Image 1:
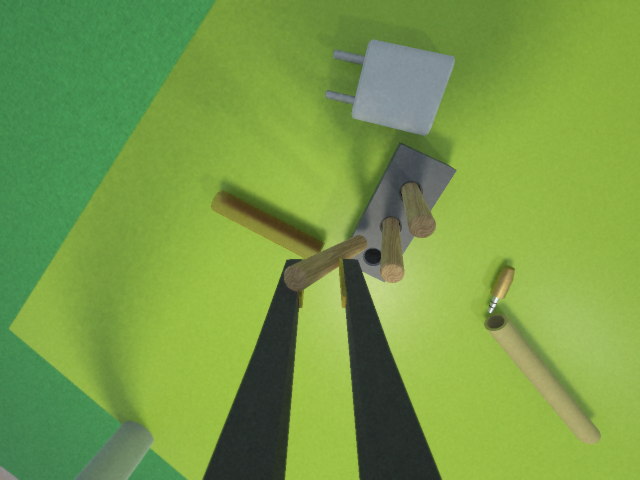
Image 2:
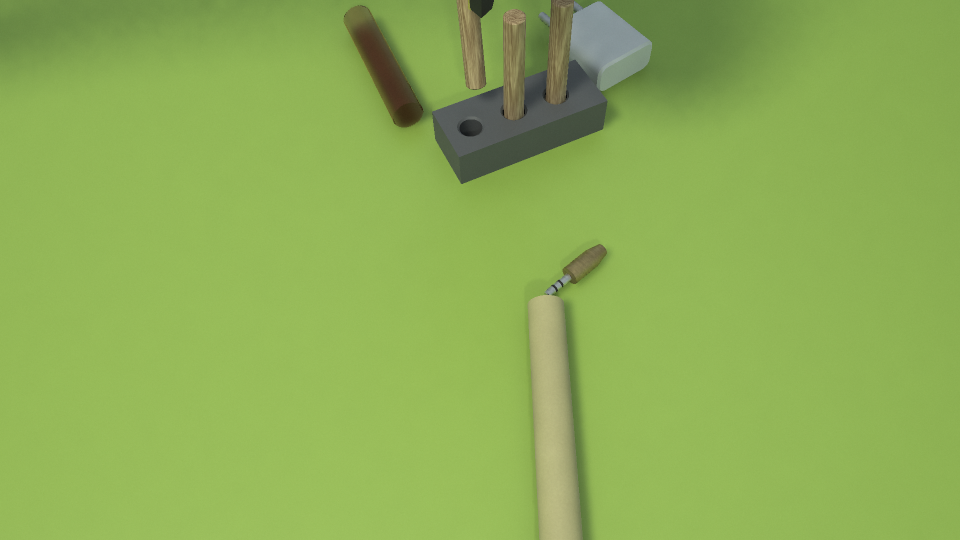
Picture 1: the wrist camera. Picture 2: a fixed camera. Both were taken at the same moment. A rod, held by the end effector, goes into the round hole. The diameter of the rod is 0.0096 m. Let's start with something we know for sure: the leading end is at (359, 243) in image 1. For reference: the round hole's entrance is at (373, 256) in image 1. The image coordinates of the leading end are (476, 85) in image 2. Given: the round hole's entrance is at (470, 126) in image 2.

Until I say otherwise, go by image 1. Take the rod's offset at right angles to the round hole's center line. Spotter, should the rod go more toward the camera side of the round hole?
No
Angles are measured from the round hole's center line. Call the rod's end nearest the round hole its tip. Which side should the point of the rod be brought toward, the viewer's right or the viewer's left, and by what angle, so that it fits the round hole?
The viewer's left, 15°
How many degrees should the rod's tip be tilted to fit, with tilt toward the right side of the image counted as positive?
-15°
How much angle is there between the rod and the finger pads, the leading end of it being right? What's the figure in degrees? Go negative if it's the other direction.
27
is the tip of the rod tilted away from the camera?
yes
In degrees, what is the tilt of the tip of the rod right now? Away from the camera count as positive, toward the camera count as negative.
+10°
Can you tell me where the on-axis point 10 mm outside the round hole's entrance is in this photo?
(372, 264)
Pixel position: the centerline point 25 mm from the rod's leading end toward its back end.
(342, 252)
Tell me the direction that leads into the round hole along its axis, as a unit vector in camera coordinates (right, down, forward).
[0.22, -0.37, 0.90]
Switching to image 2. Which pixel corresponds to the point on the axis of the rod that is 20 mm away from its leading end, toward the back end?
(472, 45)
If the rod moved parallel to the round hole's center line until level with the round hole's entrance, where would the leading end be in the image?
(477, 102)
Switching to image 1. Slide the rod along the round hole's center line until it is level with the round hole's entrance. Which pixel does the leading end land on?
(361, 236)
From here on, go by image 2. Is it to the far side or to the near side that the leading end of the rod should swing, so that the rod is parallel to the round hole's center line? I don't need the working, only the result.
Far side
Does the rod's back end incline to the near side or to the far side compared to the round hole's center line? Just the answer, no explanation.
Far side
